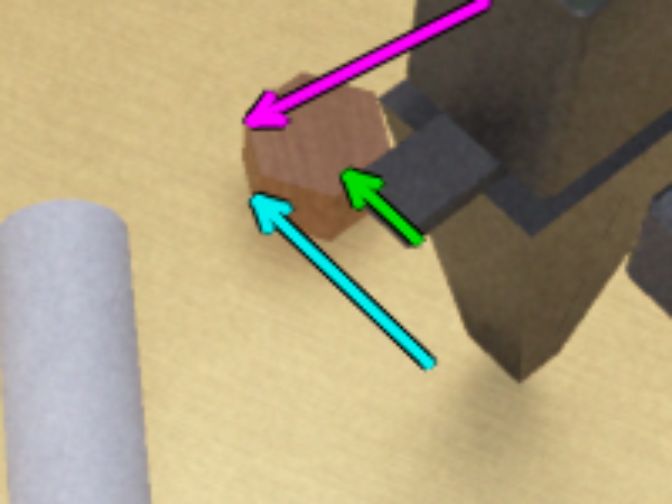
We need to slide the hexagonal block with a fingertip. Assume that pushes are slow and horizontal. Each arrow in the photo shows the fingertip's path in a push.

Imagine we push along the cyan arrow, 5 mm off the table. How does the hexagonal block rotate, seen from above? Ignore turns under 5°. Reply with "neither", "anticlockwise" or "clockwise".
clockwise
